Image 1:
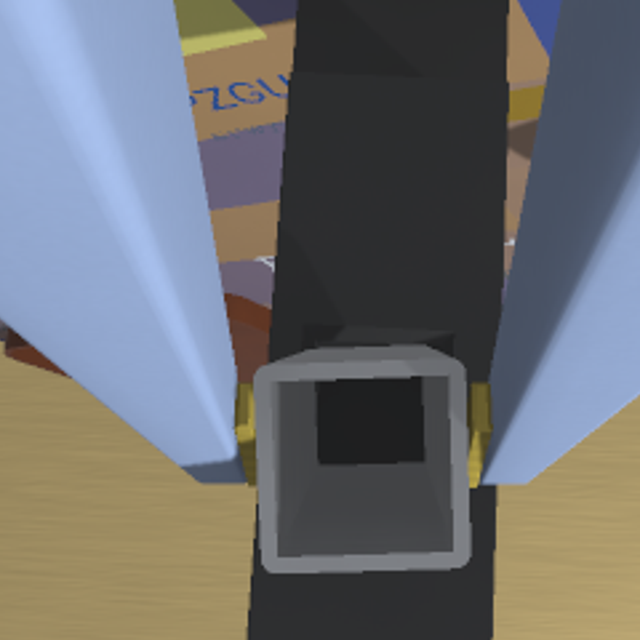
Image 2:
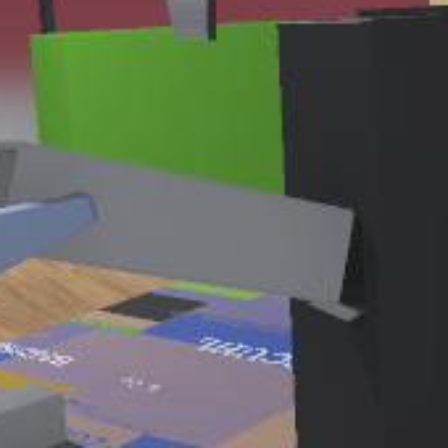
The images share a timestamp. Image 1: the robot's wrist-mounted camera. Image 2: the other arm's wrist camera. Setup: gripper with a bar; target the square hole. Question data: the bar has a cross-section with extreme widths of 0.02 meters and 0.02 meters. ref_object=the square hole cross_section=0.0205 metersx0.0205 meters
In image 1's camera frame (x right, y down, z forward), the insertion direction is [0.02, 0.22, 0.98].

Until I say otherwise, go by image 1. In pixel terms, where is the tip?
[369, 410]
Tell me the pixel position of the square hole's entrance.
[374, 400]
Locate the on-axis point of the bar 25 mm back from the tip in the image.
[367, 424]
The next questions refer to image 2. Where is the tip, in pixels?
[320, 253]
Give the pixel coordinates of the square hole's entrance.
[332, 261]
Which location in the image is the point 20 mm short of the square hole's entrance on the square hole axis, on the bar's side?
[251, 276]
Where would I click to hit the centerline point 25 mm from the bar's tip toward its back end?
[219, 234]
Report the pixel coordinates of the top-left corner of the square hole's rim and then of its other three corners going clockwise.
[306, 208], [357, 222], [360, 317], [309, 296]
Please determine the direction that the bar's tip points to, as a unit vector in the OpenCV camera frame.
[0.86, 0.18, 0.47]
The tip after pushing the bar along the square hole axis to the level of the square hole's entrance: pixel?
[333, 250]
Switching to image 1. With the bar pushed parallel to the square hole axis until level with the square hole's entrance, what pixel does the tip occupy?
[369, 415]
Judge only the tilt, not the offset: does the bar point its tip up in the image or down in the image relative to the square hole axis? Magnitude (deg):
18 deg up
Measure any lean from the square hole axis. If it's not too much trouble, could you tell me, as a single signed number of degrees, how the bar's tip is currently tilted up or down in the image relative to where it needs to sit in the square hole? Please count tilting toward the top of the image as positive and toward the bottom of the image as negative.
+18°
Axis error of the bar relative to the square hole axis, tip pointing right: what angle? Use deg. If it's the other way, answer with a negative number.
1
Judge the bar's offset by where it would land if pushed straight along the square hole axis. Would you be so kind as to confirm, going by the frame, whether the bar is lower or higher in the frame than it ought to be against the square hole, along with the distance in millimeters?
Lower, 2.4 mm
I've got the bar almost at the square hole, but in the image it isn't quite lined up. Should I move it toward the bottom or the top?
top
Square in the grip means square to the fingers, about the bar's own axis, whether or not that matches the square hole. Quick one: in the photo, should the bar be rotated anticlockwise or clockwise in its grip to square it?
It should be rotated clockwise in its grip.
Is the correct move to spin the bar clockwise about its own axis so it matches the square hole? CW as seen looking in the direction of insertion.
Yes
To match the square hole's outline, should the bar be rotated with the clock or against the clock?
with
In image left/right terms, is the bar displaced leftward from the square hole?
Yes
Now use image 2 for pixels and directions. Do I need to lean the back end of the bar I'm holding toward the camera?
No.
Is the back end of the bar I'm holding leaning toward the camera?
Yes.
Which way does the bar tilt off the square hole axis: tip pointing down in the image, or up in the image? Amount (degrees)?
17 deg down
